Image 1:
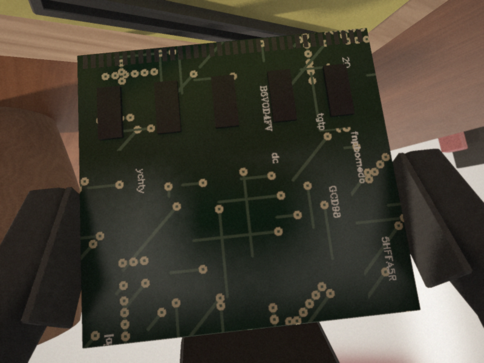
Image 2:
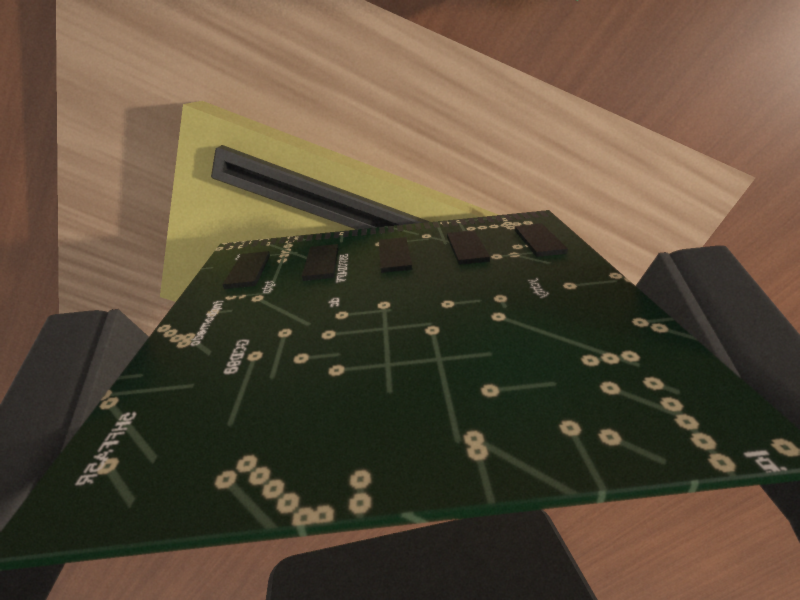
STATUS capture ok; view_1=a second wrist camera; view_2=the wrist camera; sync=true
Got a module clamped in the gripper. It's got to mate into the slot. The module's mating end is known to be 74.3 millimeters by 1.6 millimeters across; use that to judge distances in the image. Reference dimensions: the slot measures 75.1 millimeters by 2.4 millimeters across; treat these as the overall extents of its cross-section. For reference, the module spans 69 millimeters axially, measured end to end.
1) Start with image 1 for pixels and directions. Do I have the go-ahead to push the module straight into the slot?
Not yet. Swing the module's tail end 4° right, pivoting on its leading end. Roll it 25° clockwise, as seen from its tail end. Then guide it straight in.
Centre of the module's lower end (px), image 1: (223, 43)
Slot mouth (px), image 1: (221, 34)
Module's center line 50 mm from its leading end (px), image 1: (244, 239)
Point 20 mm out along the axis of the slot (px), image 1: (234, 107)
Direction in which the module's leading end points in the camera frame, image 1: [-0.11, -0.98, 0.14]
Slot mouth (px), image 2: (386, 225)
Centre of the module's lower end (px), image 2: (385, 229)
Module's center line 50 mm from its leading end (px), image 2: (401, 373)
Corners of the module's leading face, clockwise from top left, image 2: (227, 242), (541, 210), (541, 217), (229, 248)
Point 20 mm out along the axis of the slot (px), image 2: (383, 260)
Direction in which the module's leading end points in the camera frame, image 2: [-0.07, -0.50, 0.86]
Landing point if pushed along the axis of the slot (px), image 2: (386, 225)
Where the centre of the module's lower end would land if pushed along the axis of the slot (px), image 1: (221, 34)
